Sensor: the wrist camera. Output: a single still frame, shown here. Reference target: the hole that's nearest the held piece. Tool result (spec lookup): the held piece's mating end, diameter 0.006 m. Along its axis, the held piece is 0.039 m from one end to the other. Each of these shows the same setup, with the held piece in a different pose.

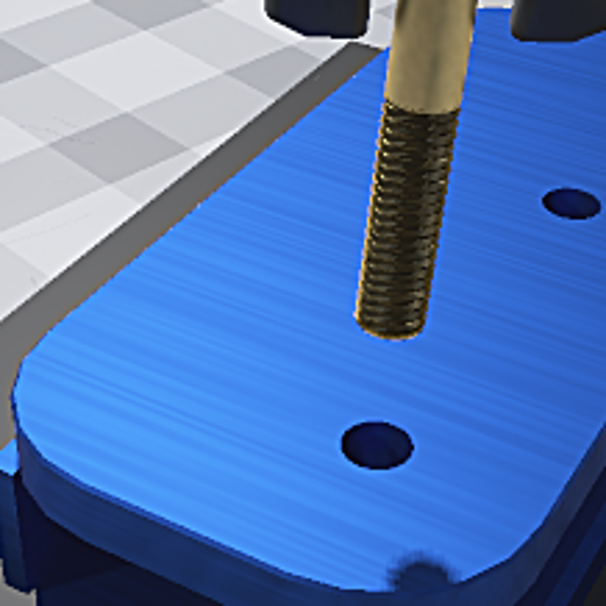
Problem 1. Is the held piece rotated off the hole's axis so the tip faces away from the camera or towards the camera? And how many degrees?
Towards, 5°

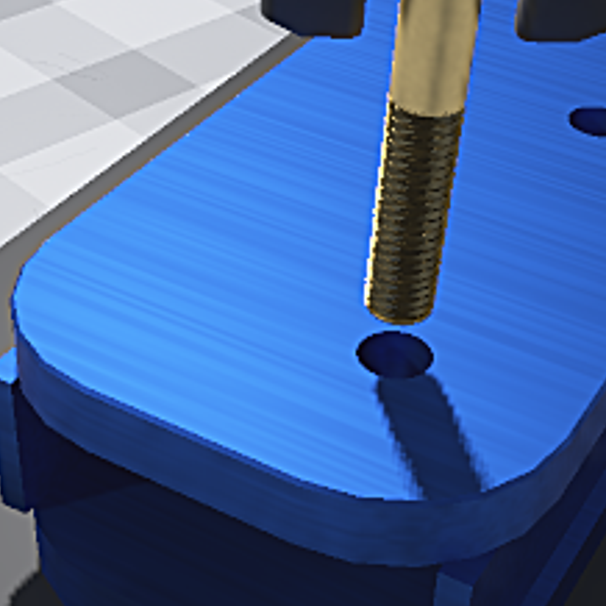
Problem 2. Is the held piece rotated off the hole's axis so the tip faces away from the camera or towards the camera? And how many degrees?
Away, 1°

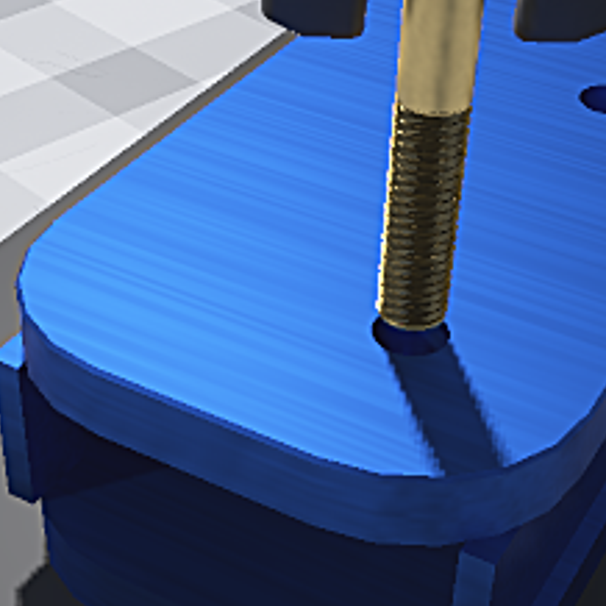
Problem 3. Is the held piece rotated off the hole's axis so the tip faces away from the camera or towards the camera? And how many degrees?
0°

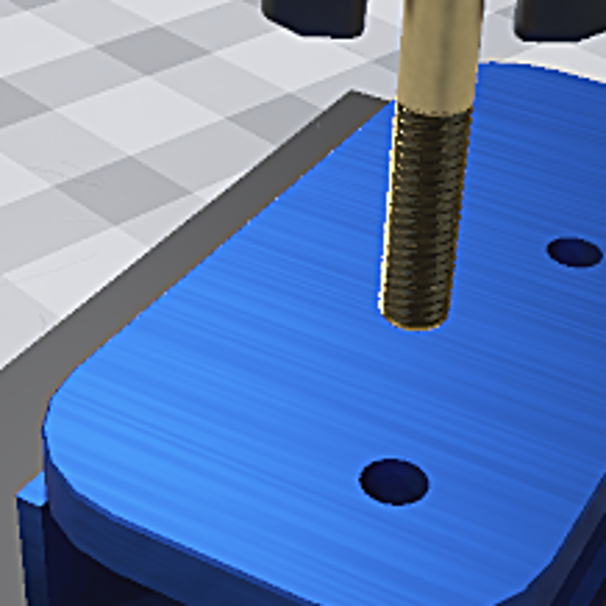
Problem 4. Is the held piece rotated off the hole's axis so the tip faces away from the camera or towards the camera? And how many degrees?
Away, 2°
